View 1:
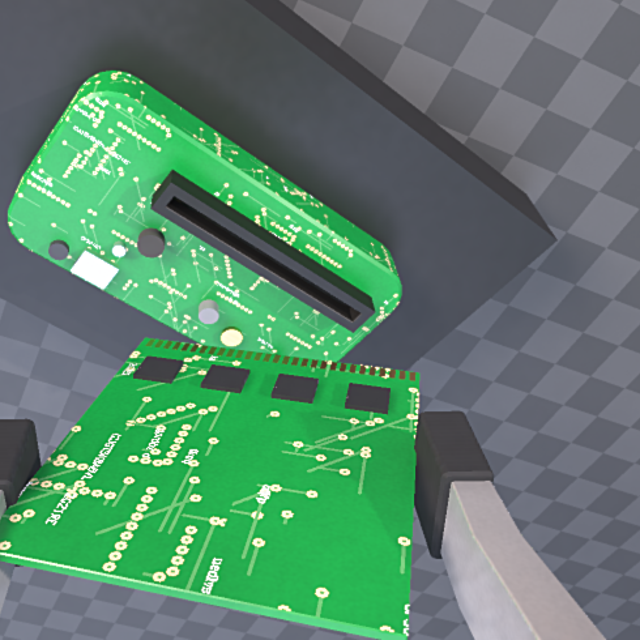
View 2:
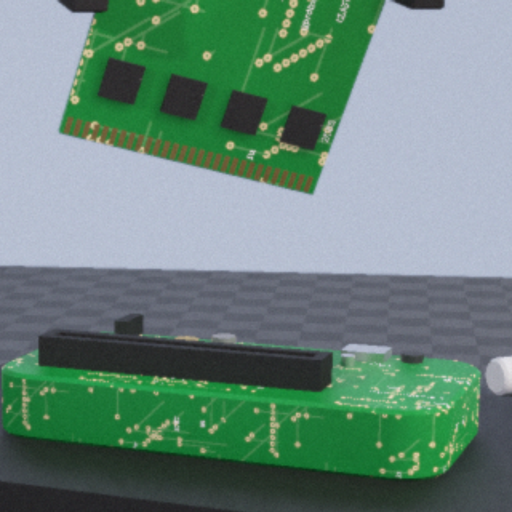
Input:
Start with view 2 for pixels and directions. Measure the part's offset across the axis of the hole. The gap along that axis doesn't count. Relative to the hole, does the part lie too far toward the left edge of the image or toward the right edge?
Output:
It lies too far toward the right edge.
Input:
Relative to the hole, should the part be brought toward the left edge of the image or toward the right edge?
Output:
It should be brought toward the left edge.
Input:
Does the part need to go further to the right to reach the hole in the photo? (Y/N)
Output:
N
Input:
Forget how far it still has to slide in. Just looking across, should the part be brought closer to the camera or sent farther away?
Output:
farther away
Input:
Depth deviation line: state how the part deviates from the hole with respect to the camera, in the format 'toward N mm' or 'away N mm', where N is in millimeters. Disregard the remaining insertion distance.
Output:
toward 2.6 mm
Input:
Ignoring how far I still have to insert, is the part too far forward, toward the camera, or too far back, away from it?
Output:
It's too far forward.
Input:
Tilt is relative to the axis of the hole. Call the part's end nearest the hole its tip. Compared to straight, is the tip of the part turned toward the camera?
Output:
No
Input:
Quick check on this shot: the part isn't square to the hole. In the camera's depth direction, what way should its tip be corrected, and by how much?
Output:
Toward the camera, 9.1°
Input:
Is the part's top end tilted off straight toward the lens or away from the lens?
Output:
Toward the lens, 9.1 degrees.
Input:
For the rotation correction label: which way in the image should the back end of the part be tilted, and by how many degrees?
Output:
Left, 18.0°
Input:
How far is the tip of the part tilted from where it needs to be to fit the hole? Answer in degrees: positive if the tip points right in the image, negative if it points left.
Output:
-18.0°
